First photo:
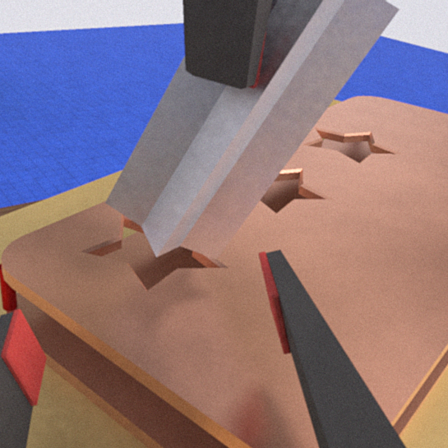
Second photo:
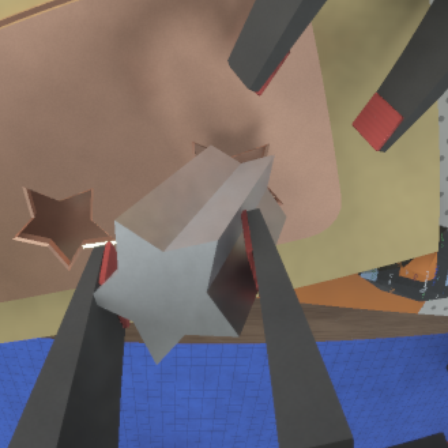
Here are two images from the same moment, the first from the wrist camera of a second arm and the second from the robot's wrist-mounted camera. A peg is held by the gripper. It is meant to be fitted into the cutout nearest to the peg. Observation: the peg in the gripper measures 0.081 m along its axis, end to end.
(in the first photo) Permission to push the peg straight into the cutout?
No. Tilt the peg's rear end 24 degrees to the left and 3 degrees further from the camera, pivoting on its tip. Move the peg 2 mm to the left and 8 mm further from the camera. Then push it straight in.
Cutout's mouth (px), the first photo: (156, 246)
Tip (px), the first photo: (163, 221)
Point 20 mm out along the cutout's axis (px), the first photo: (159, 192)
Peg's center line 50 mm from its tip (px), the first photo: (253, 79)
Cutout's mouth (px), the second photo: (227, 187)
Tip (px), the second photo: (238, 192)
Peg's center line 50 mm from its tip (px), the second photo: (199, 244)
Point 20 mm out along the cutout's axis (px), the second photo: (230, 218)
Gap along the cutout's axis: 14 mm
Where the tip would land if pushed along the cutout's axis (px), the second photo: (234, 171)
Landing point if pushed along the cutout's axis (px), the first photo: (160, 259)
